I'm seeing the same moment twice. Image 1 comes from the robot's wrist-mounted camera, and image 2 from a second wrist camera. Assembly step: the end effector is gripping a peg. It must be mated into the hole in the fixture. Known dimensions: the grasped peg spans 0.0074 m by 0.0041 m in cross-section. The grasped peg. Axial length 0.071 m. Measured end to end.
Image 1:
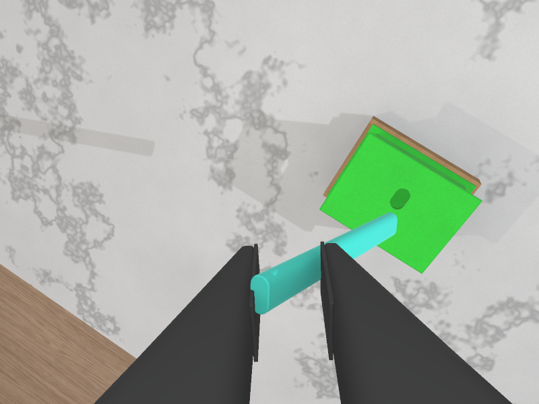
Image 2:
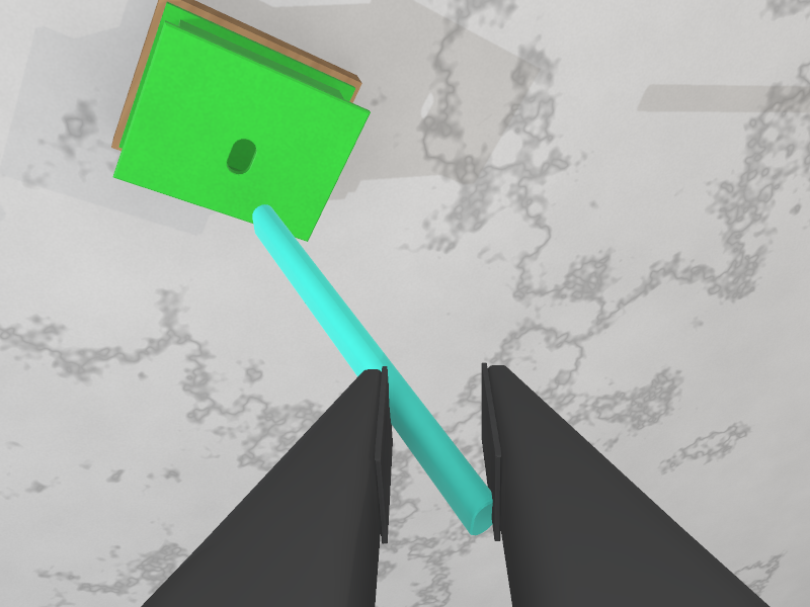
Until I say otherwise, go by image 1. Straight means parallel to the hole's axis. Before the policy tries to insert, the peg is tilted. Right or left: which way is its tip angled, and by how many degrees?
Right, 16.9 degrees
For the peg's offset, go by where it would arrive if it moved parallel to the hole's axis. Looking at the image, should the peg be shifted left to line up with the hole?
No
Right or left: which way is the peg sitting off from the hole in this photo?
left
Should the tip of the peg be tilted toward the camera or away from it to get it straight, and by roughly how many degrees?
Toward the camera, 8.6°
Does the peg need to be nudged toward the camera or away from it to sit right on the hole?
Away from it
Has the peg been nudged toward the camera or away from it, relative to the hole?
Toward it
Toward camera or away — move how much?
1.2 mm away from the camera.
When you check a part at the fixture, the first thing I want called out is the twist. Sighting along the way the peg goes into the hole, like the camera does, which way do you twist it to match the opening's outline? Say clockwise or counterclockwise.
clockwise
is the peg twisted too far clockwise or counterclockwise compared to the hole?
counterclockwise
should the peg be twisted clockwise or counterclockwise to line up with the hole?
clockwise
